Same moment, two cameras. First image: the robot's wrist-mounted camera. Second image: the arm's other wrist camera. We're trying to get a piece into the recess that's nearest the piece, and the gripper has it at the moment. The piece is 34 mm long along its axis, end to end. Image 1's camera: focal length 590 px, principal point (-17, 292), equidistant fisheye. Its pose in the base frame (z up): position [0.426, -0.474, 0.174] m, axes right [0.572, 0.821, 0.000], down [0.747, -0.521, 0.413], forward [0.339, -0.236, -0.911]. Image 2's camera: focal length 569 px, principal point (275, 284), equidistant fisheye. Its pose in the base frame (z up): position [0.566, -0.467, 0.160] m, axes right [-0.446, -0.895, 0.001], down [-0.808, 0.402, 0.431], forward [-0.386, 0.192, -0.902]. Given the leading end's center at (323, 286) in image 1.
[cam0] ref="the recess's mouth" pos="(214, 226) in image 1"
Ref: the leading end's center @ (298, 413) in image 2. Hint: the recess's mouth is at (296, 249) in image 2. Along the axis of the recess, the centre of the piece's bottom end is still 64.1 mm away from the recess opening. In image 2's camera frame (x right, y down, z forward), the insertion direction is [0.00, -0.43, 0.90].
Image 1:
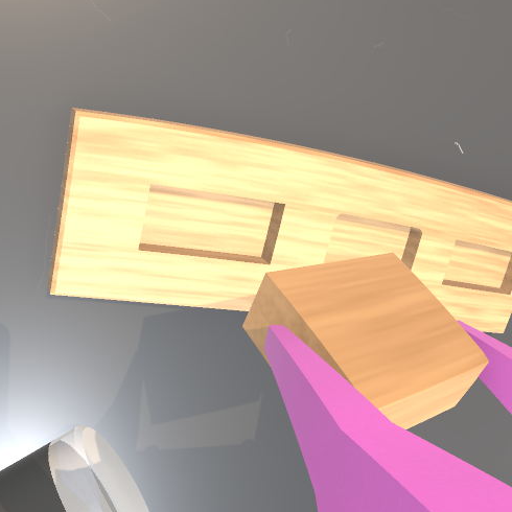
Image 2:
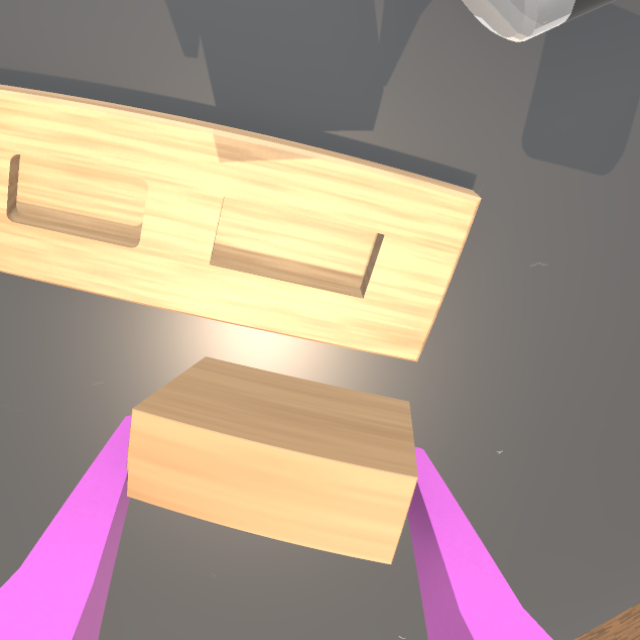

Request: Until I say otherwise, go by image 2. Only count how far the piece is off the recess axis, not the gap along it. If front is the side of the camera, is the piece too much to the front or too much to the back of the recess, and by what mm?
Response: Too much to the back, 8 mm.

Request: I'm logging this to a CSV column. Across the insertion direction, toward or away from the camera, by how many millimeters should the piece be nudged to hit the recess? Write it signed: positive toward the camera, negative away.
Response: 8

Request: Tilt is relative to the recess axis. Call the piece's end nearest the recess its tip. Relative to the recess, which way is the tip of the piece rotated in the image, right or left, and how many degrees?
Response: Right, 9.3 degrees

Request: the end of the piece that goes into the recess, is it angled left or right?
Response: right

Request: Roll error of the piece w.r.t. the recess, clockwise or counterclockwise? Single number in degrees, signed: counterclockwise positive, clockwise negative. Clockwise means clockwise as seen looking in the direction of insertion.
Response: +5.2

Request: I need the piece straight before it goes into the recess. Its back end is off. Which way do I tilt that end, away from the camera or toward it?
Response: Away from the camera.

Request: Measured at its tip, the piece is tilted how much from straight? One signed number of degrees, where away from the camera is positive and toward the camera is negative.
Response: +20.6°
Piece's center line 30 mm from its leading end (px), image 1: (407, 392)
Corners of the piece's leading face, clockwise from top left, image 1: (265, 272), (392, 251), (367, 298), (241, 325)
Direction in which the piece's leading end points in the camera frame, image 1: [-0.24, -0.66, 0.72]
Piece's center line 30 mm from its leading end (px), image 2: (267, 479)
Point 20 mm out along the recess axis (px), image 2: (299, 279)
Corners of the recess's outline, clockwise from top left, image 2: (223, 196), (384, 234), (363, 298), (209, 264)
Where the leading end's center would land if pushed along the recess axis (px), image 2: (291, 274)
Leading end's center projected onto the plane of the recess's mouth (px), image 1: (218, 201)

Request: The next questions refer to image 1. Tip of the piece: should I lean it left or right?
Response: Right.

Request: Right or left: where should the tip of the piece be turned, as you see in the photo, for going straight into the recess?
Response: right
